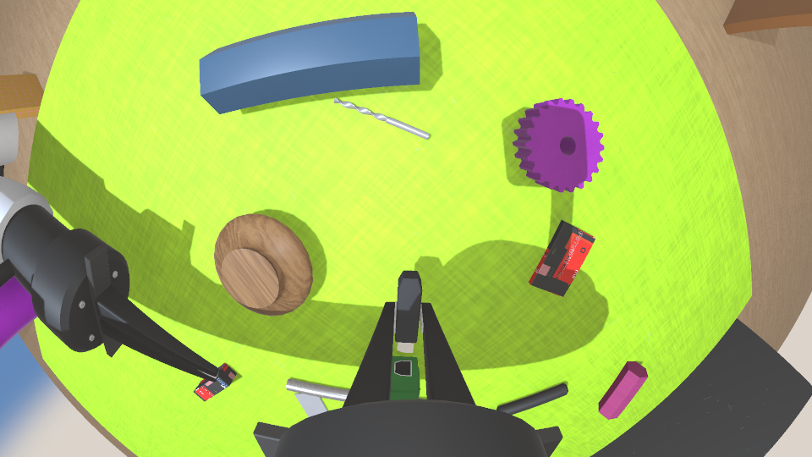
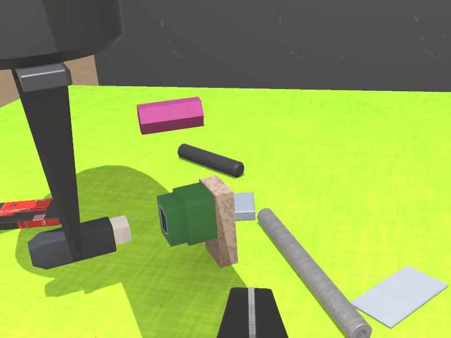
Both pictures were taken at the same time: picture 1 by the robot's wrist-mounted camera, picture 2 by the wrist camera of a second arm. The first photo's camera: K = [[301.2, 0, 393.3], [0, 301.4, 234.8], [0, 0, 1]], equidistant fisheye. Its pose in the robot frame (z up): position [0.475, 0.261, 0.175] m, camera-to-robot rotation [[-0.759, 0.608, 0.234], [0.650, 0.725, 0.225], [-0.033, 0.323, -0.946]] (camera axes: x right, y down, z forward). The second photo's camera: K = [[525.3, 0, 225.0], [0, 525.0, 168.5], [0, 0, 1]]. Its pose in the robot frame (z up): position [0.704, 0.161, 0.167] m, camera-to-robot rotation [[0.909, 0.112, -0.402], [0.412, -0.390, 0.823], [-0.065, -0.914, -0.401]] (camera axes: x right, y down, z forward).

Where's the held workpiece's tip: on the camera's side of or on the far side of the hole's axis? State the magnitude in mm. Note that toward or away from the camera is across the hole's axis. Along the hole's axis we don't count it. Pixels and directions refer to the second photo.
0 mm
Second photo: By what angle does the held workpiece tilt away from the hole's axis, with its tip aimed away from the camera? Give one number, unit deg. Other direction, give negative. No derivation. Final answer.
0
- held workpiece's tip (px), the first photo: (404, 346)
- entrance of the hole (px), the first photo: (403, 367)
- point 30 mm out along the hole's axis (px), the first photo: (406, 331)
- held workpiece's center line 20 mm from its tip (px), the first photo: (407, 319)
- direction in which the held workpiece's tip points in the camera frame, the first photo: [-0.04, 0.95, 0.32]
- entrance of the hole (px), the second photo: (163, 221)
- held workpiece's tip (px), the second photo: (128, 229)
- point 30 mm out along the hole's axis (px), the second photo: (108, 235)
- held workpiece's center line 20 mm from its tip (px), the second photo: (90, 239)
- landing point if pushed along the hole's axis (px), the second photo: (163, 220)
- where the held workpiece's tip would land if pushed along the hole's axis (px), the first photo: (403, 368)
